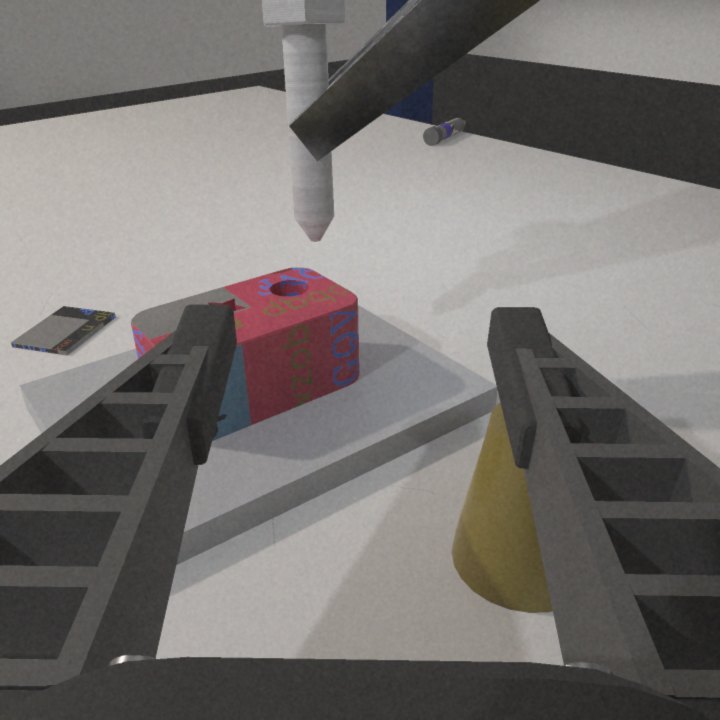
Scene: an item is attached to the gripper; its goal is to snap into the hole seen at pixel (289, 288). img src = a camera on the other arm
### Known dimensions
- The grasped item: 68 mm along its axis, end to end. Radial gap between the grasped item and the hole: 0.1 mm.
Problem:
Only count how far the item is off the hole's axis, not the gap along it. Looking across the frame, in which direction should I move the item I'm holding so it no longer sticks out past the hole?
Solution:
To the left.

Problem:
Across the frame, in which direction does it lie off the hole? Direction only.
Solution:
right

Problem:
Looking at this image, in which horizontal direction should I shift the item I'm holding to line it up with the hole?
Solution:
To the left.

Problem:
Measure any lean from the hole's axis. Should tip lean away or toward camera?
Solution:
away

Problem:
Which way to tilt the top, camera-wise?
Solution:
Toward the camera.
